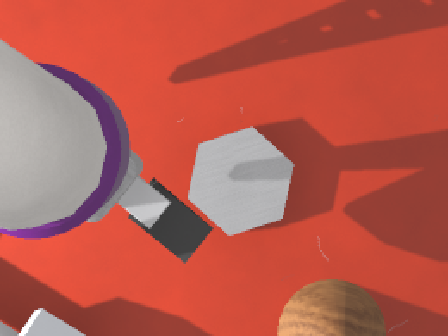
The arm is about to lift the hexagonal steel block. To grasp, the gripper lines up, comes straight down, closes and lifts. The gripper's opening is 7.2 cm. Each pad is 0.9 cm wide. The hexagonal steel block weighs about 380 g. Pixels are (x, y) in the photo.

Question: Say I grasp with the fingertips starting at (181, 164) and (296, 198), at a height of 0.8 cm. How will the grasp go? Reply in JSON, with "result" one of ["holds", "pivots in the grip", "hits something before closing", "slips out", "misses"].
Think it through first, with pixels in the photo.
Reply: Way in: clear.
The fingers overlap it by 0.9 cm from their tips.
Width at the pads: 5.7 cm
Once gripped, the pads press on it about 5° from head-on.
Weight: about 380 g
Center of mass: (239, 180), 0.1 cm horizontally from the middle of where it's gripped
The pads can hold that.
Answer: {"result": "holds"}
